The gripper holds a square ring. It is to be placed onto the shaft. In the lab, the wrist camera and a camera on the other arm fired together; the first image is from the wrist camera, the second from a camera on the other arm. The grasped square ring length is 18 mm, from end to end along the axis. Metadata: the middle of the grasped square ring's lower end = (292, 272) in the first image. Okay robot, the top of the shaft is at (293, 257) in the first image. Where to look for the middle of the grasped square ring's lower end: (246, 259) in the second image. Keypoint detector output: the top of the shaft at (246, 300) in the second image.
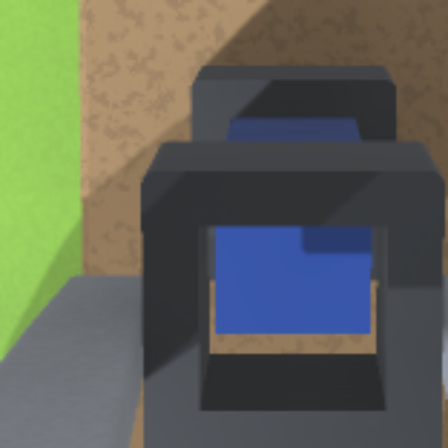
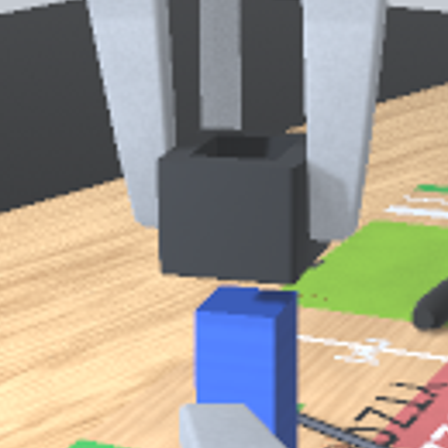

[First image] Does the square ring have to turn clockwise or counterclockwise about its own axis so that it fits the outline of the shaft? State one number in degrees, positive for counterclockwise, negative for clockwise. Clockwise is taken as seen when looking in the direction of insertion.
0
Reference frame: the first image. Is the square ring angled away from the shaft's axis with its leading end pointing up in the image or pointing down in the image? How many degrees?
0 deg
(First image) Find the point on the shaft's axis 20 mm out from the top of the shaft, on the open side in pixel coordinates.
(293, 304)
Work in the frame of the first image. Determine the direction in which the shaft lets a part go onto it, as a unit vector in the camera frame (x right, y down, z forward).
[0.00, -0.17, 0.99]
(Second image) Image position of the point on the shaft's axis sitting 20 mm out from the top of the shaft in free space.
(246, 180)
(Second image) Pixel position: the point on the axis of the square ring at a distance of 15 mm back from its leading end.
(245, 167)
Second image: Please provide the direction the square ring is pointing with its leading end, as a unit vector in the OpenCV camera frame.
[0.06, 0.93, 0.37]
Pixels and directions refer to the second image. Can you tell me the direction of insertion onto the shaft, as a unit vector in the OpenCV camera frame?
[0.06, 0.93, 0.37]
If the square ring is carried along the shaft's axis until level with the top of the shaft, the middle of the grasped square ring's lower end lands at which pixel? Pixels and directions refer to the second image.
(246, 300)
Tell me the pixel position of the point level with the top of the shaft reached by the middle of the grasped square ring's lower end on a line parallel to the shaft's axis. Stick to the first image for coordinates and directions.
(292, 257)
